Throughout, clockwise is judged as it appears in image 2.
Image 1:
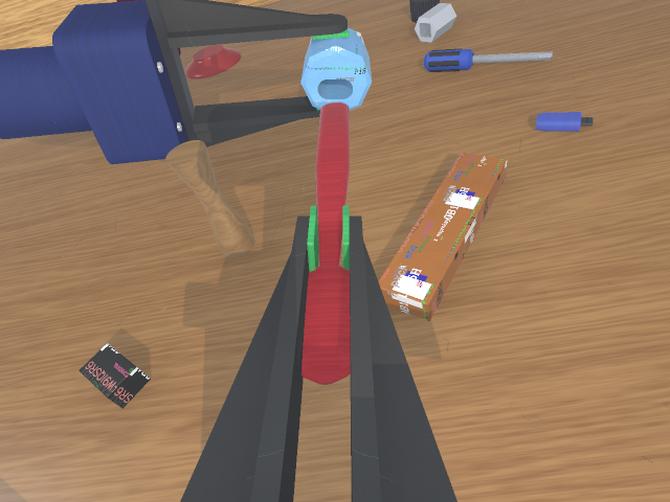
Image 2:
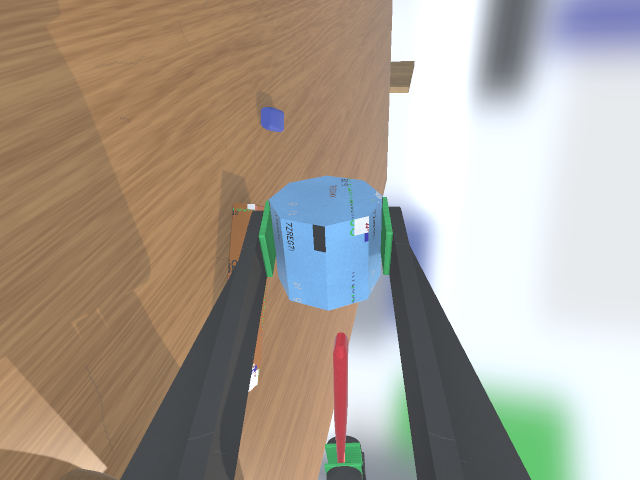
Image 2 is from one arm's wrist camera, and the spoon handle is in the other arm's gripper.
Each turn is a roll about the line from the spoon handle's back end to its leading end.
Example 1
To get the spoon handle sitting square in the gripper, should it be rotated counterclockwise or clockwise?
counterclockwise
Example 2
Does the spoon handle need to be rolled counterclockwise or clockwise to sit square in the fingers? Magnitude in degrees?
5 degrees counterclockwise
